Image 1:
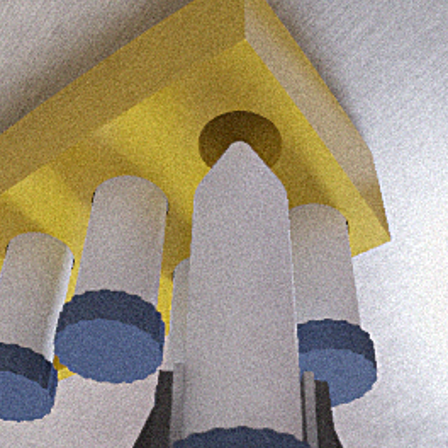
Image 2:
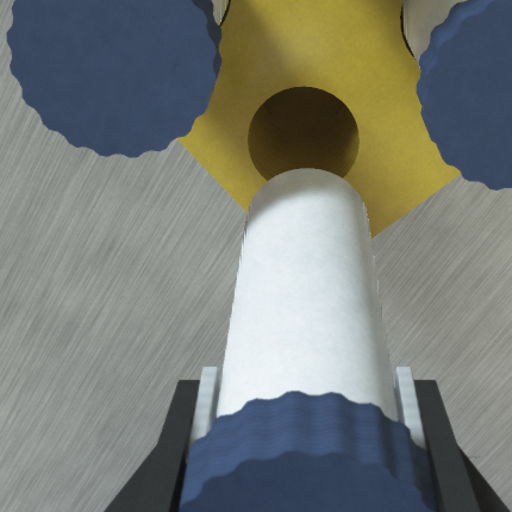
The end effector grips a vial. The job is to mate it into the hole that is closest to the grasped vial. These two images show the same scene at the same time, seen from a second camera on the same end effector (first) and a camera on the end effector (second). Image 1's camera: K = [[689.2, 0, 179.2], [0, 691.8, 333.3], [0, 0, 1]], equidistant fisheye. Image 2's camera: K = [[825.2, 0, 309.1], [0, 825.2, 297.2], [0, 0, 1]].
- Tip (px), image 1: [239, 150]

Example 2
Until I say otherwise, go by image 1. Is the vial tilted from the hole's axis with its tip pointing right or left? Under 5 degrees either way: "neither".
neither
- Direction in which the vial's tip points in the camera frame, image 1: [0.05, -0.79, 0.61]
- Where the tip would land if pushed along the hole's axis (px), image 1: [239, 129]
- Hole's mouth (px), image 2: [303, 142]
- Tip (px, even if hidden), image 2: [307, 184]
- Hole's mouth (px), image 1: [240, 145]
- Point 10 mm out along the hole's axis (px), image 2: [303, 158]
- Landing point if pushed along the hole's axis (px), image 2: [307, 167]

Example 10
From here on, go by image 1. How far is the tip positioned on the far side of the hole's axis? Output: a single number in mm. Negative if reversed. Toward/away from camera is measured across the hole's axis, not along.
-5.8
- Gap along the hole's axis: 9.8 mm
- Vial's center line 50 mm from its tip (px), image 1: [241, 289]
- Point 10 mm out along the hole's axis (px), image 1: [240, 167]

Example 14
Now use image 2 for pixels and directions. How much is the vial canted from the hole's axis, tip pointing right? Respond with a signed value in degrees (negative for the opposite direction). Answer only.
0
